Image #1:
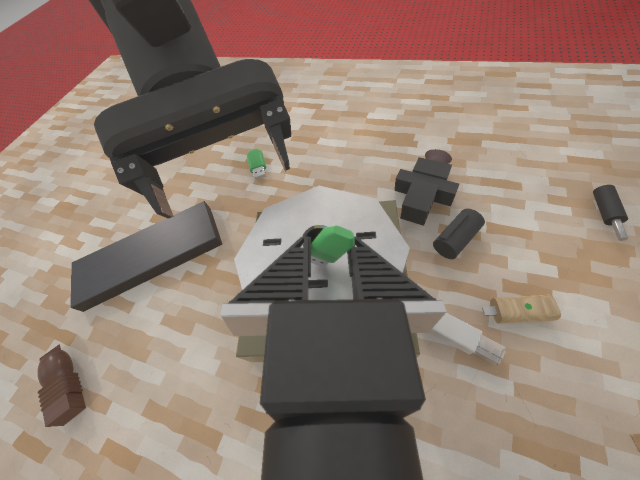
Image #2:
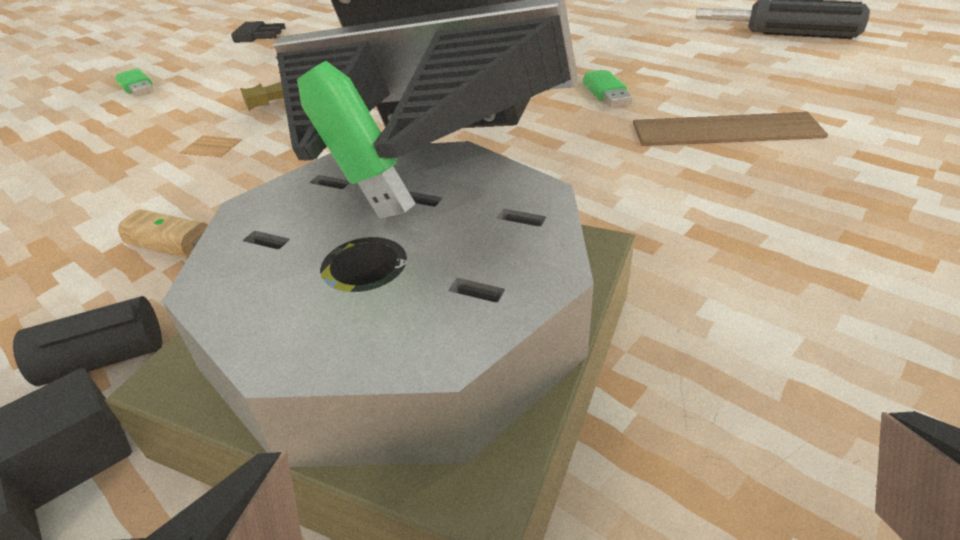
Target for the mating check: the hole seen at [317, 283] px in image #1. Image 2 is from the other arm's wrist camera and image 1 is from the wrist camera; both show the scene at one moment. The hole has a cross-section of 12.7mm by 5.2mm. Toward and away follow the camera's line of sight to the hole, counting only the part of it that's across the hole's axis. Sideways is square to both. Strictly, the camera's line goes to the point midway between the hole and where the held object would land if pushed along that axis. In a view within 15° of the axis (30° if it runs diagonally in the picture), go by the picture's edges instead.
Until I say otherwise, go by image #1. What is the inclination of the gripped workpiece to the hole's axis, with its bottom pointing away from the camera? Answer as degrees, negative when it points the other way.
16

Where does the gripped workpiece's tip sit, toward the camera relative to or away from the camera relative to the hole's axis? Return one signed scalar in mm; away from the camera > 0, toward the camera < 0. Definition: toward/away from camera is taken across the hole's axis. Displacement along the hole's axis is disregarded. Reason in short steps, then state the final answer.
Image #1: bottom at (315, 261), hole at (317, 283)
Image #2: bottom at (397, 211), hole at (419, 198)
Let g be the gap along the axis, d the offset away from image #1's camera, and s the offset to the right in image #1
s ≈ 4.3 mm
In image #1 it looks 12.9 mm out along the axis: 0.39 g + 0.92 d - 0.03 s = 12.9
In image #2 it looks -2.7 mm out along the axis: 0.85 g - 0.53 d + 0.1 s = -2.7
Solving: g = 4.1 mm, d = 12.4 mm
=> 12.4

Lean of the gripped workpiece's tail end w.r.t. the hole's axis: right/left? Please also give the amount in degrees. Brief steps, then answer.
Bottom at (315, 261)
30 mm back along its center line: (334, 241)
If it were straight, that would be at (306, 236)
The difference has a component of 24.4 px right
At about 1.92 px/mm, that's 24.4 / 1.92 = 12.7 mm
Its tail end leans asin(12.7 / 30) = 25° that way, so its bottom points left
=> right, 25 degrees

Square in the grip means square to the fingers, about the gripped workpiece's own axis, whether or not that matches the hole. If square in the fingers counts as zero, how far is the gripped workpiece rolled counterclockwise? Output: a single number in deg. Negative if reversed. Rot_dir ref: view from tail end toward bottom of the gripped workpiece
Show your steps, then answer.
Across its bottom, its midline runs from (306, 257) to (324, 264)
Square in the fingers, that would run from (306, 260) to (324, 262)
So it's rolled about 14° clockwise
=> -14

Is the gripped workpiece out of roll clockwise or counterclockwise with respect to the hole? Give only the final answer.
clockwise

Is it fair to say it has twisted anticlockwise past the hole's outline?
No
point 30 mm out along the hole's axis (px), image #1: (307, 262)
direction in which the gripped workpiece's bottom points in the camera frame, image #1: [-0.34, 0.40, 0.85]
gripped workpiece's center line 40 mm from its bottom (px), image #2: (314, 75)
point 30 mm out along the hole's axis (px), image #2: (405, 100)
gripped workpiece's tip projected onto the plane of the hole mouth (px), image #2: (399, 224)
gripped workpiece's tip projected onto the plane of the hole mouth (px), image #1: (316, 263)
